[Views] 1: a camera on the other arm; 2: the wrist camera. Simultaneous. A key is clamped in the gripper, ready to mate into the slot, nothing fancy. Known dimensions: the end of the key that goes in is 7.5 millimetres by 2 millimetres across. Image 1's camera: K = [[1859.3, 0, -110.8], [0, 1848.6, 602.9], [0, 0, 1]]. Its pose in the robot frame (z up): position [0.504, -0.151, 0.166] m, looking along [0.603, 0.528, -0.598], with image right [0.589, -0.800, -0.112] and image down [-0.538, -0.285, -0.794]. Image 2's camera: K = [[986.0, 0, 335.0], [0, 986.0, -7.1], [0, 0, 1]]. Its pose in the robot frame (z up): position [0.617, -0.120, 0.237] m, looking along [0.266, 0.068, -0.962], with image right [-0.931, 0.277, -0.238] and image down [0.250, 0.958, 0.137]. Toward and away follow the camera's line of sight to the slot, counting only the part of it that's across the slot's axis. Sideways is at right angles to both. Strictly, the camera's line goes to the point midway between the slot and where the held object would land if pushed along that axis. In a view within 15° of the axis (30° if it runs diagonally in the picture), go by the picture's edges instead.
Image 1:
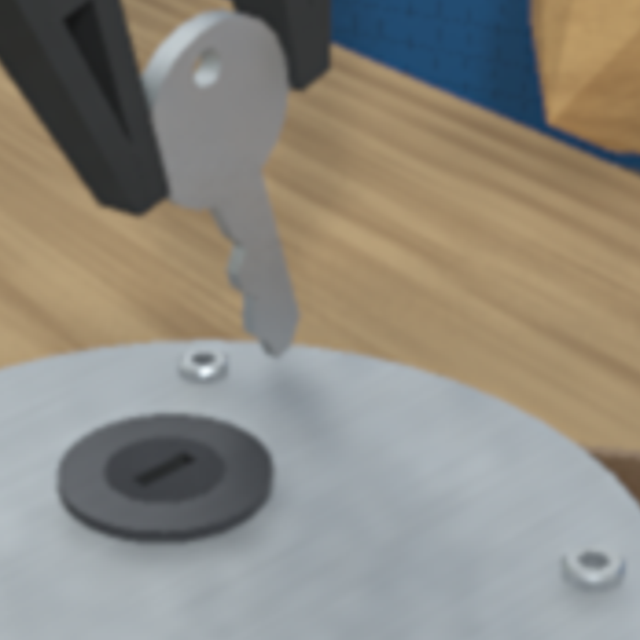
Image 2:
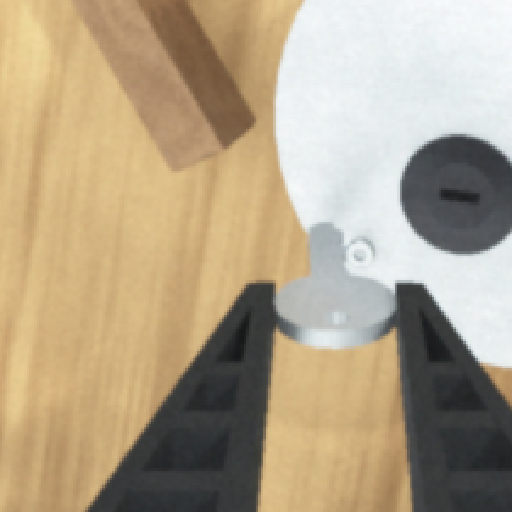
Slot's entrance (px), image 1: (164, 469)
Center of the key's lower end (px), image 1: (277, 350)
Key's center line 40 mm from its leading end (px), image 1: (201, 77)
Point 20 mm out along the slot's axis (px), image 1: (159, 312)
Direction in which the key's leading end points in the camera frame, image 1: [0.35, 0.64, 0.68]
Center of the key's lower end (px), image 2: (326, 226)
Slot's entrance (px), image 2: (459, 196)
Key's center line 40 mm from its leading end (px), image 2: (336, 321)
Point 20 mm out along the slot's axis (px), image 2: (446, 234)
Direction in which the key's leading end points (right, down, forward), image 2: [-0.05, -0.16, 0.99]
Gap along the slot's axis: 0.0005 m
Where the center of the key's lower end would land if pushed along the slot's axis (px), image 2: (326, 225)
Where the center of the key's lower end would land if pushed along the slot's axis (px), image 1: (277, 354)

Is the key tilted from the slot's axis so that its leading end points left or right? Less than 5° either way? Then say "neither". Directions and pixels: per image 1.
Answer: Right

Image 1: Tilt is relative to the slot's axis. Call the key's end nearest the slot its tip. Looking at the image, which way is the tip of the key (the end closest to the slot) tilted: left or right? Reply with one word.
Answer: right

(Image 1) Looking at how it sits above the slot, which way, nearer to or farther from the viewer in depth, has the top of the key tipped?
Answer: Toward the viewer

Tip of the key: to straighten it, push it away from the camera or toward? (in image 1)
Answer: Toward

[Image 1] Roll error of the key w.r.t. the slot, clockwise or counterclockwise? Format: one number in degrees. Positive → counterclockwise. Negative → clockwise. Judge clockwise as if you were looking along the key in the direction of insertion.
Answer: +3

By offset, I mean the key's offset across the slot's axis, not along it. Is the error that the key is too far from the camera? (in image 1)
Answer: Yes

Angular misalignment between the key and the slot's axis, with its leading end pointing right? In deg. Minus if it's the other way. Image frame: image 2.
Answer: -16

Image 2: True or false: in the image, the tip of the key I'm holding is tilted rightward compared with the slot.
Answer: False

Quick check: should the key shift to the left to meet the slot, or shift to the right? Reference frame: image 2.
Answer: It should shift to the right.

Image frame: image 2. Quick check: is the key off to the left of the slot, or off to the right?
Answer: It's off to the left.
